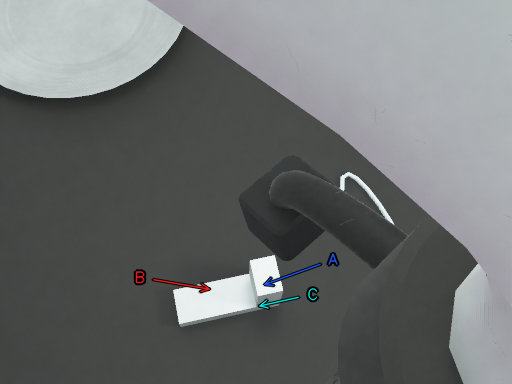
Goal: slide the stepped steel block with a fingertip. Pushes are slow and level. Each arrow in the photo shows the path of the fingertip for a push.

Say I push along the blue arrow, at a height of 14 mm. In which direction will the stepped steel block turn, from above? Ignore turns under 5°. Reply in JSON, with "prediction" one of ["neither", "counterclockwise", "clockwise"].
{"prediction": "neither"}
